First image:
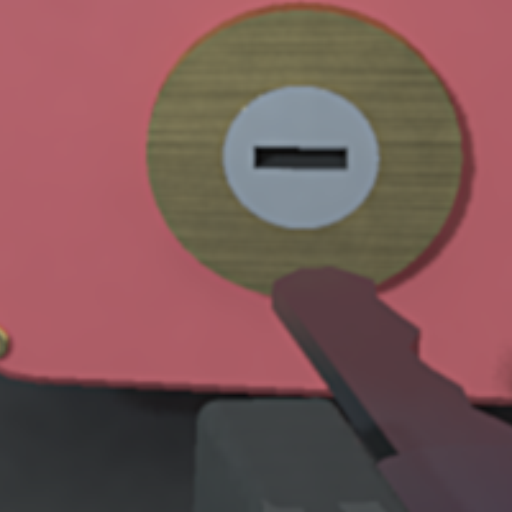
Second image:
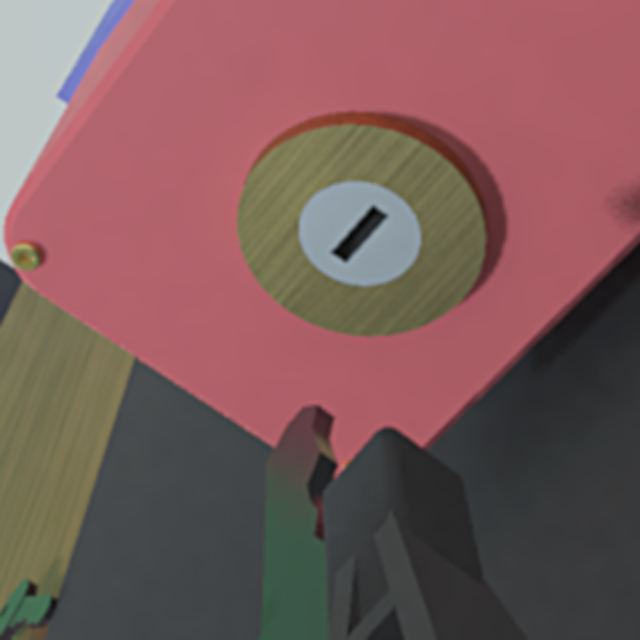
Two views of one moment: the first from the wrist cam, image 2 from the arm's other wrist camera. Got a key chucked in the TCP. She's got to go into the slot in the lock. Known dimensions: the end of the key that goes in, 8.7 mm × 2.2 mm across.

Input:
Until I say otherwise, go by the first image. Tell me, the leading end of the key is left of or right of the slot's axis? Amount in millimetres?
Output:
right, 1.3 mm
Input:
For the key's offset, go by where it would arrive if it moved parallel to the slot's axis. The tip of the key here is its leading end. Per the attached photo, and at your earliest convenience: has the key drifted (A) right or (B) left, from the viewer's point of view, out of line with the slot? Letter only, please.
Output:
A
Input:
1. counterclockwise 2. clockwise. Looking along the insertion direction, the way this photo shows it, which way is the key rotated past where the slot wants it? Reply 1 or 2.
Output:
2
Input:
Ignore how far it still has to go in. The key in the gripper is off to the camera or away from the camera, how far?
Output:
To the camera, 2.4 mm.
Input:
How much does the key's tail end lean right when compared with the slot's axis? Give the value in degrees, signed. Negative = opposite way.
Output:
16
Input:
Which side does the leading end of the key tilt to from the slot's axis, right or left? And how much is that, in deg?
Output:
left, 16 degrees
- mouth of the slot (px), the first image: [300, 158]
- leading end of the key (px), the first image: [316, 280]
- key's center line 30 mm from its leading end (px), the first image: [455, 452]
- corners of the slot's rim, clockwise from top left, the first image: [253, 145], [347, 146], [347, 170], [253, 169]
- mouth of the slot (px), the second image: [359, 234]
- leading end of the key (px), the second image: [303, 422]
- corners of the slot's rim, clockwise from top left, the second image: [372, 204], [389, 215], [346, 263], [330, 252]
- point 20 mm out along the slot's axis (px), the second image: [338, 334]
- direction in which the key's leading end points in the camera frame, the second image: [0.02, -0.22, 0.98]
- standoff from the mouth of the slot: 38.0 mm
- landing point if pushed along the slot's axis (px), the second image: [349, 216]
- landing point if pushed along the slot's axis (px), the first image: [313, 135]
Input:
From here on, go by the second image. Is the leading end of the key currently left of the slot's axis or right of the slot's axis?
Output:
left
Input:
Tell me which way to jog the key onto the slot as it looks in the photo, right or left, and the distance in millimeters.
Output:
Right, 1.6 millimeters
